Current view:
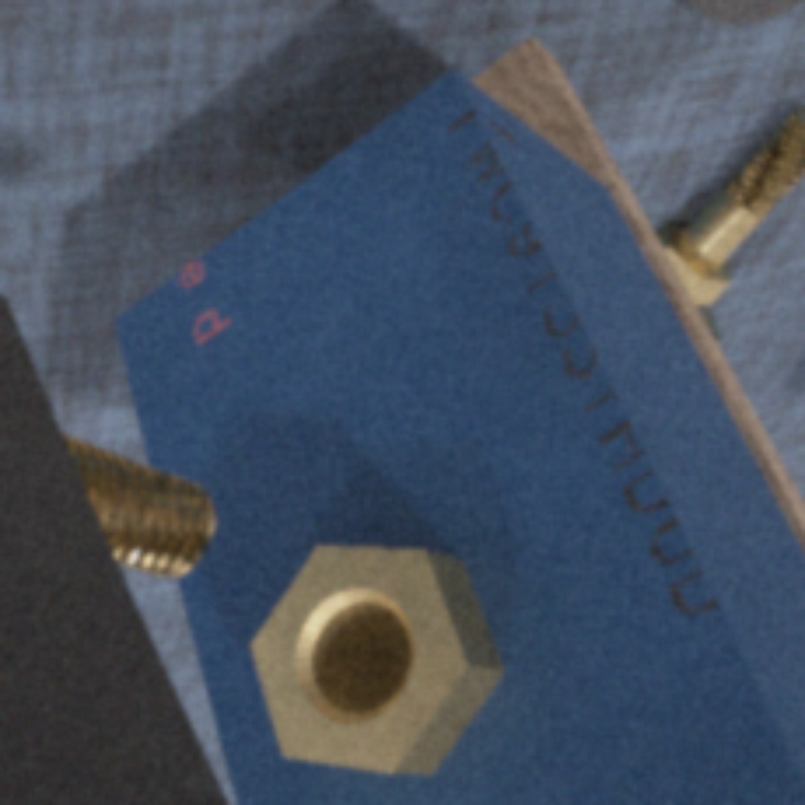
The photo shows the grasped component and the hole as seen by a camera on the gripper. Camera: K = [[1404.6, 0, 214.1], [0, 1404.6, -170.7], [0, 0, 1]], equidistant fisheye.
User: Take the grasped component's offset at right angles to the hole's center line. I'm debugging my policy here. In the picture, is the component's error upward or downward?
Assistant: Upward

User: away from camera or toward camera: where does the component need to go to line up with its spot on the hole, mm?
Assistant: toward camera, 7.7 mm

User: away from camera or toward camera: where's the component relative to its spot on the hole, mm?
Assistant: away from camera, 7.7 mm

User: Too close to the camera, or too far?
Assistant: Too far.

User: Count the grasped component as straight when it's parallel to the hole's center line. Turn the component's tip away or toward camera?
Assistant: away
